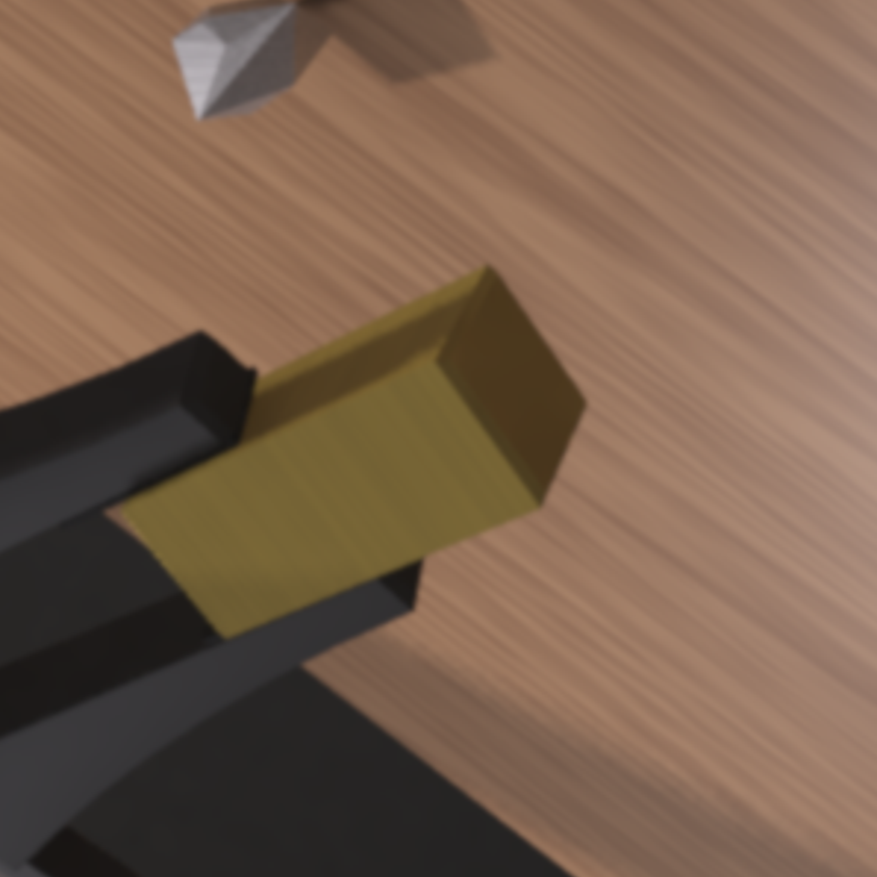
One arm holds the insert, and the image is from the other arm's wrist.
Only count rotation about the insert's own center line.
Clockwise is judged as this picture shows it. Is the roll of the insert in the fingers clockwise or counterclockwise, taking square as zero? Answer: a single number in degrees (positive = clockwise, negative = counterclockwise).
15.1
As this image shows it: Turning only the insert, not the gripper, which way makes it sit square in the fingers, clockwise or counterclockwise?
Counterclockwise
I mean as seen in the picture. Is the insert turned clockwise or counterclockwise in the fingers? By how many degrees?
Clockwise, 15.1°
